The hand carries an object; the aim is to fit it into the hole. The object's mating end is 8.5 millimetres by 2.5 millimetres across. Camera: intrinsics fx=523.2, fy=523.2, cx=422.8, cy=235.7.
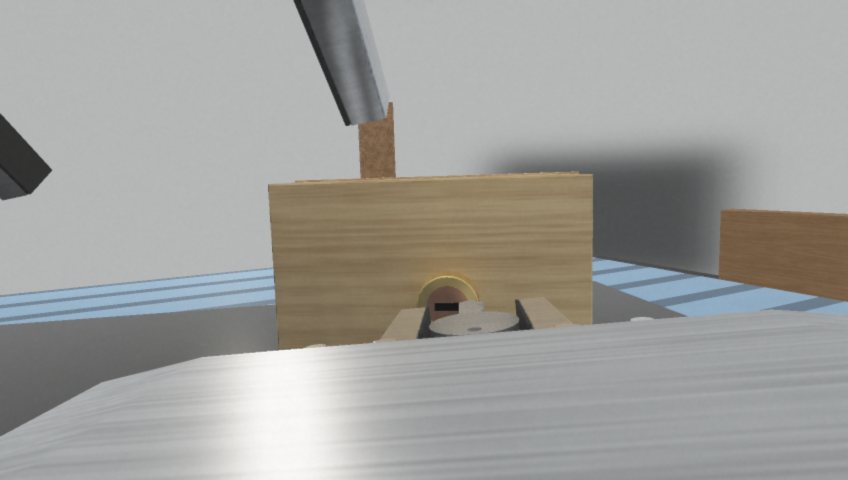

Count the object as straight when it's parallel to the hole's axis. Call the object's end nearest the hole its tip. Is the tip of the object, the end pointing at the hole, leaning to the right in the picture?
No

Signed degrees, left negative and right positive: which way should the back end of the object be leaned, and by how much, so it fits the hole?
-2.1°

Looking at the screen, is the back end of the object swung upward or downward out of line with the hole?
upward

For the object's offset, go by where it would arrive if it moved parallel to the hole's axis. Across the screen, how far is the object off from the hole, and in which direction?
8.3 mm to the right

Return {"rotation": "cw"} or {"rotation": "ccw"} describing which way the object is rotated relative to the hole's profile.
{"rotation": "ccw"}

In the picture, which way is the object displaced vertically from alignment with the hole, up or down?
Up

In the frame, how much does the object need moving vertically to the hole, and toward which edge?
1.4 mm, toward the bottom edge

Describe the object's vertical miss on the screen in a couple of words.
Too far up
